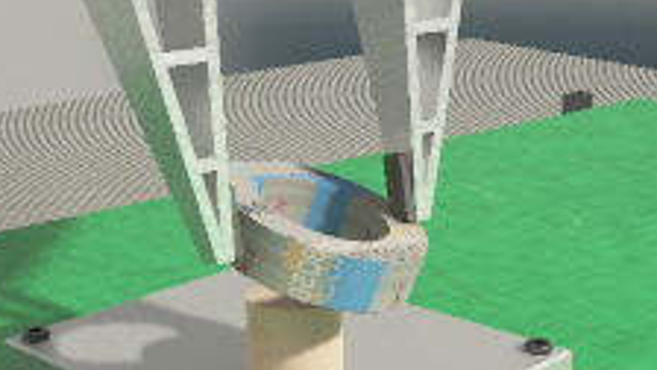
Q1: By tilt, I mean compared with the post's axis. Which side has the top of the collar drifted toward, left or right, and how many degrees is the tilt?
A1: Right, 19°
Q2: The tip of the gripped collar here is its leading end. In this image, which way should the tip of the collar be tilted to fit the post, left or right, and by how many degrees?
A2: Right, 19 degrees
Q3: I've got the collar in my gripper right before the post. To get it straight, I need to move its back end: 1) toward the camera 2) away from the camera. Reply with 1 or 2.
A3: 2
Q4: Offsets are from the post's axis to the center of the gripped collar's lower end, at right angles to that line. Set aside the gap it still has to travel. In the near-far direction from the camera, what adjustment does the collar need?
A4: Move it farther from the camera.
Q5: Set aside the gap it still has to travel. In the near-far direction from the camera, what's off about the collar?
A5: It's too near the camera.
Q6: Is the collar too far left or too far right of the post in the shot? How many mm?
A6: Right, 2.7 mm
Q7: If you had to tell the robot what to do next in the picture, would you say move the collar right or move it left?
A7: I'd say move it left.
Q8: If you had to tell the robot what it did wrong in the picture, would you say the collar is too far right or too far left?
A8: I'd say it's too far right.
